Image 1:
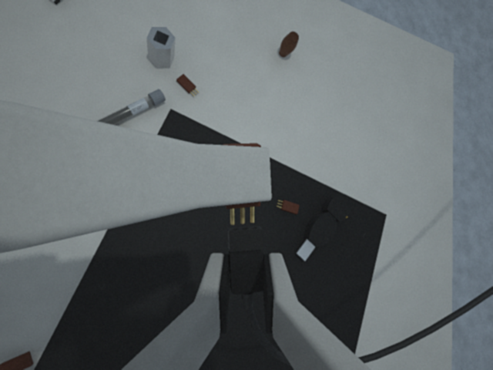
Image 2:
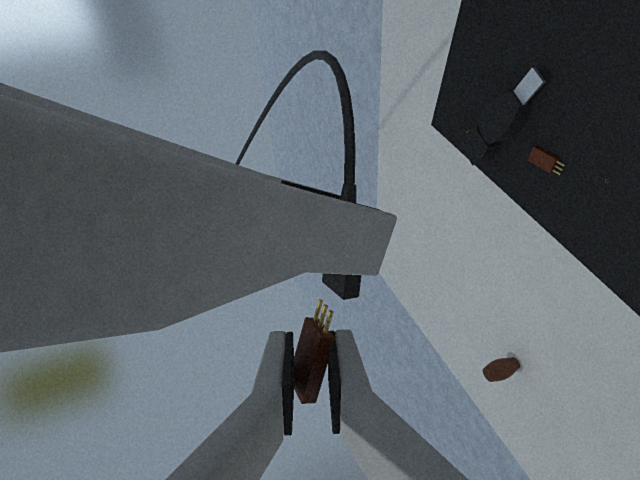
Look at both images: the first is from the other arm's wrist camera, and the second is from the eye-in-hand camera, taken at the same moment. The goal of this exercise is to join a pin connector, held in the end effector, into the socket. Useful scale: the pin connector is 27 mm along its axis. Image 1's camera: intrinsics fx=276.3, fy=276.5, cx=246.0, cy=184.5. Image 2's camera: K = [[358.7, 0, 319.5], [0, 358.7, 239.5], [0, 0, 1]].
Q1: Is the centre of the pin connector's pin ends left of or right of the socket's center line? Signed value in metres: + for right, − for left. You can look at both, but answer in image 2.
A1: -0.003

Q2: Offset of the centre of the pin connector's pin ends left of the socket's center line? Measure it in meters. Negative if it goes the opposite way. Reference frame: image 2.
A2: 0.003

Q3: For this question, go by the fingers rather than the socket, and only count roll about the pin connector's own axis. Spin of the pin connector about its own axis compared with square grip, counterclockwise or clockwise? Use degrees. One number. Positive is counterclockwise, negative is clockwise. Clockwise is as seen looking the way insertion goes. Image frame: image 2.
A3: -22

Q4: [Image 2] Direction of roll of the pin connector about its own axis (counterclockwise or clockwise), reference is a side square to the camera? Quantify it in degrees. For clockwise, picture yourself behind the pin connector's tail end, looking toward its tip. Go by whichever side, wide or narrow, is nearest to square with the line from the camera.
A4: 31 degrees clockwise

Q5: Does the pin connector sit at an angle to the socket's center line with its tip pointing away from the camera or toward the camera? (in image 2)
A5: Away

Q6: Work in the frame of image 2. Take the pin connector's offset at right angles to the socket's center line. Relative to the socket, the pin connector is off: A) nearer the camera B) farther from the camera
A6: A

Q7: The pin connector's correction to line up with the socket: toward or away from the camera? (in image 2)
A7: Away

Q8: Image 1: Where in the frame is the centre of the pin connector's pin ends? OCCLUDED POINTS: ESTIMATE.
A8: (242, 222)

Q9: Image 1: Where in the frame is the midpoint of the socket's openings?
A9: (244, 228)

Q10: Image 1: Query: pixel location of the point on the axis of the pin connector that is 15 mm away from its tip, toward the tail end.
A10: (242, 181)

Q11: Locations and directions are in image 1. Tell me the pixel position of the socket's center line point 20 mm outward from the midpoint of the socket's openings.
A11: (242, 173)

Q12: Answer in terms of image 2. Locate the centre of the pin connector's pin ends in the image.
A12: (325, 305)

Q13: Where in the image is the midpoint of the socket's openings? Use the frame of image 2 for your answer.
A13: (339, 290)

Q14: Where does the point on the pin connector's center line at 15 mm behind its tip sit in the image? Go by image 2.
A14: (312, 353)

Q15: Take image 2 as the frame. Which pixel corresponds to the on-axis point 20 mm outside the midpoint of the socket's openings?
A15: (333, 351)

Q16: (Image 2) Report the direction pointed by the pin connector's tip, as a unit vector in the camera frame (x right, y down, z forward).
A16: [0.26, -0.95, -0.19]

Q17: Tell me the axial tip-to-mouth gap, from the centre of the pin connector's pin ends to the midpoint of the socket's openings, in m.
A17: 0.003

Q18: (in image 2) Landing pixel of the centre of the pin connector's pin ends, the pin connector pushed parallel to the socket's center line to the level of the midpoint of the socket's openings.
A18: (326, 294)

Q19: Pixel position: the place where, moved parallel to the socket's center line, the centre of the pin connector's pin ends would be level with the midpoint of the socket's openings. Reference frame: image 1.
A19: (242, 232)
